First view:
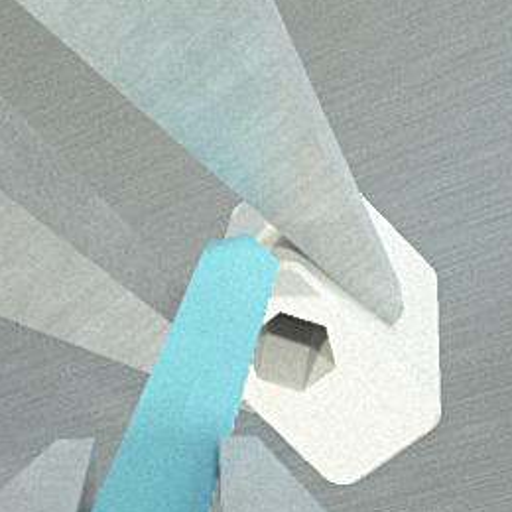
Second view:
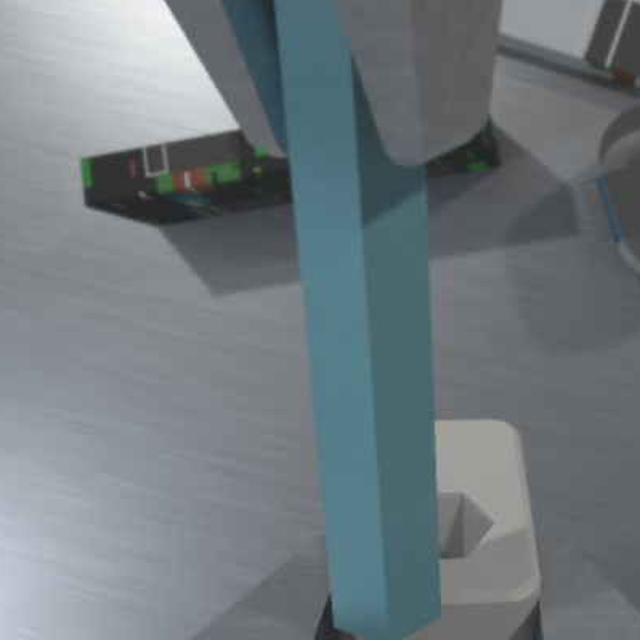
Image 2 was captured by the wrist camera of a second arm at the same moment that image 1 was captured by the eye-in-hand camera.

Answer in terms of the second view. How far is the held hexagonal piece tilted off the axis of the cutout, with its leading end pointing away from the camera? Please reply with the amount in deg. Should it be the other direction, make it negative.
+2.1
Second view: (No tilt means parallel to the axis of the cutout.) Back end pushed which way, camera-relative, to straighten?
Away from the camera.
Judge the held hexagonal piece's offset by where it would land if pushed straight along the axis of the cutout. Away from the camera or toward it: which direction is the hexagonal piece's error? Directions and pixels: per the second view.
Toward the camera.
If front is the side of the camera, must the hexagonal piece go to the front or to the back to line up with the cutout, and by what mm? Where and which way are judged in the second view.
To the back, 15.4 mm.
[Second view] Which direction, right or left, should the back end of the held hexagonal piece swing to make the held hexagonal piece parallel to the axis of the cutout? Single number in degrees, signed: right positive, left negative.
+1.1
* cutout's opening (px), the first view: (291, 352)
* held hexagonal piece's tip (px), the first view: (238, 270)
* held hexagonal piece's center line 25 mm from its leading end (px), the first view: (208, 357)
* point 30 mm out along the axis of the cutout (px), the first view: (267, 479)
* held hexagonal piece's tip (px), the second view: (387, 599)
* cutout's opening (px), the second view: (434, 524)
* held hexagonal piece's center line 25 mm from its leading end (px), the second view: (373, 389)
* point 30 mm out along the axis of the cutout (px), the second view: (431, 290)
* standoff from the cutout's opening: 2.9 mm
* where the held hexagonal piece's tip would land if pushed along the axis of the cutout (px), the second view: (388, 622)
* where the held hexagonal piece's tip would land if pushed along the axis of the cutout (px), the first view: (241, 261)
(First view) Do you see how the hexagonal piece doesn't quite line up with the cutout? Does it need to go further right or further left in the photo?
It needs to go further right.
